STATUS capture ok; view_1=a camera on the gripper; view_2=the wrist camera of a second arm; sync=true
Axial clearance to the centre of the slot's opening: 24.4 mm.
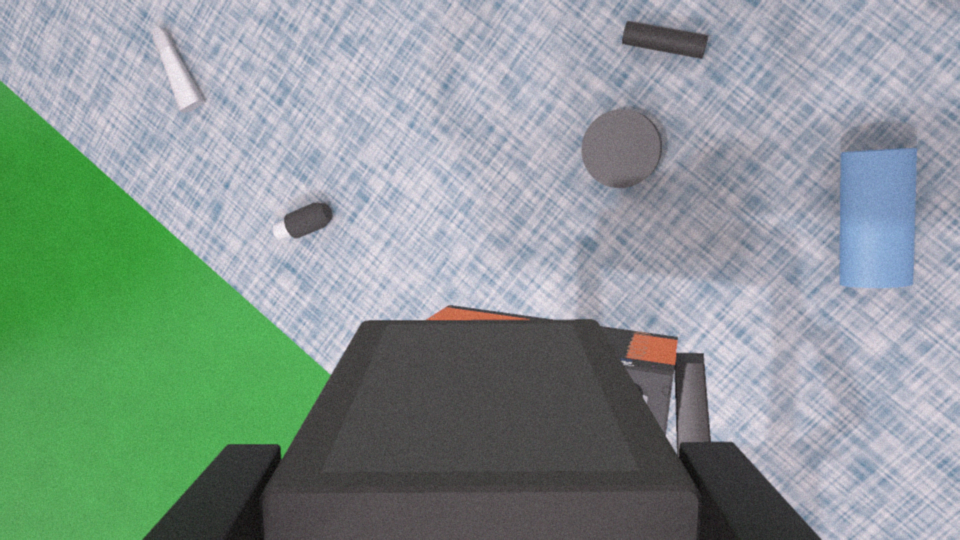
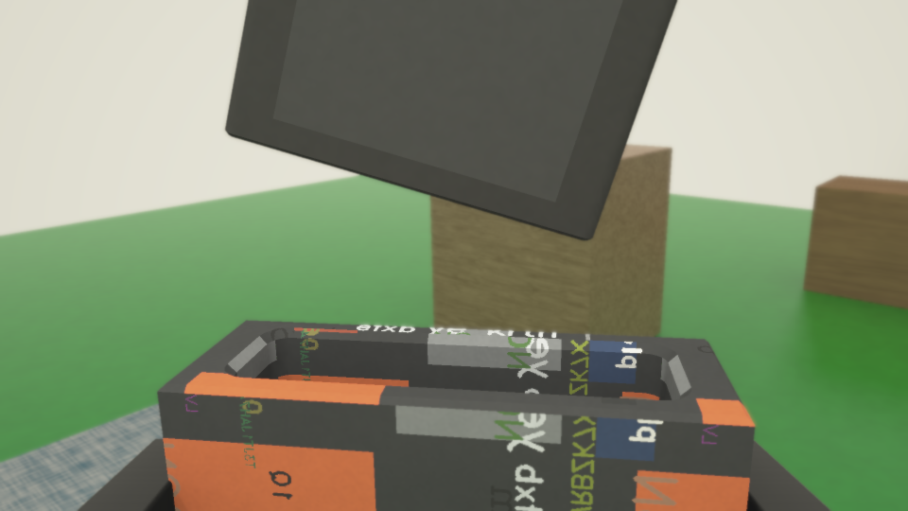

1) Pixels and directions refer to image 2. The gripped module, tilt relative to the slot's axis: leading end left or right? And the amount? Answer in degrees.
Left, 16°

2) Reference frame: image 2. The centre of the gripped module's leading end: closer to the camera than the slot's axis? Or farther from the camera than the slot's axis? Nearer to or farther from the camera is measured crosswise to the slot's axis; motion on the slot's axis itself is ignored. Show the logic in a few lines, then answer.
Image 2: leading end at (413, 180), slot at (453, 359)
Image 1: leading end at (479, 348), slot at (529, 396)
Let g be the gap along the axis, d the offset away from image 2's camera, and s the offset to the right in image 2
s ≈ -6.0 mm
In image 2 it looks 30.9 mm out along the axis: 0.92 g + 0.39 d + 0.01 s = 30.9
In image 1 it looks -2.8 mm out along the axis: 0.39 g - 0.73 d - 0.56 s = -2.8
Solving: g = 24.5 mm, d = 21.5 mm
=> Farther

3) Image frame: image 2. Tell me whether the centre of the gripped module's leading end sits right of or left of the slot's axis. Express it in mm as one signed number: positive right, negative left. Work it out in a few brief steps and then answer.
Leading end at (413, 180), slot at (453, 359)
Gap along the axis ≈ 24.4 mm
Pushed straight in, it lands at (416, 313)
Its miss has a component of 35.9 px left
Scale that way ≈ 5.93 px/mm
Offset = 35.9 / 5.93 = 6.1 mm
=> -6.1

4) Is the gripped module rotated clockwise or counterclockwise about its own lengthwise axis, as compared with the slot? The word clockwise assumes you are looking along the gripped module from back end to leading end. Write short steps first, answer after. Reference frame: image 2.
Across its leading end, its midline runs from (241, 130) to (584, 231)
Matched to the slot, that would run from (246, 128) to (585, 234)
So it's rolled about 4° counterclockwise
=> Counterclockwise

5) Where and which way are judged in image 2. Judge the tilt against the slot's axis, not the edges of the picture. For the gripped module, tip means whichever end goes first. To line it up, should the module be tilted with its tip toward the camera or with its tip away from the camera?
Tilt it 4° with its tip toward the camera.
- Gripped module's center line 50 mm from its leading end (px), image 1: (480, 424)
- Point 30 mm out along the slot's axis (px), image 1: (504, 433)
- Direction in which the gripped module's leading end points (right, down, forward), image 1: [0.00, -0.20, 0.98]
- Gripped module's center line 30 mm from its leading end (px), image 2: (460, 5)
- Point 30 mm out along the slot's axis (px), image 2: (451, 163)
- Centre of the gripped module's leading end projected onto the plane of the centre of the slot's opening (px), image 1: (503, 326)

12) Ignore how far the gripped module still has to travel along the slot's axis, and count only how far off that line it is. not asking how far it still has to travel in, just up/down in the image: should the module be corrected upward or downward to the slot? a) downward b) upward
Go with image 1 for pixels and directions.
a

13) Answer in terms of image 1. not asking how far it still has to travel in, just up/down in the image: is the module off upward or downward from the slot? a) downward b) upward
b
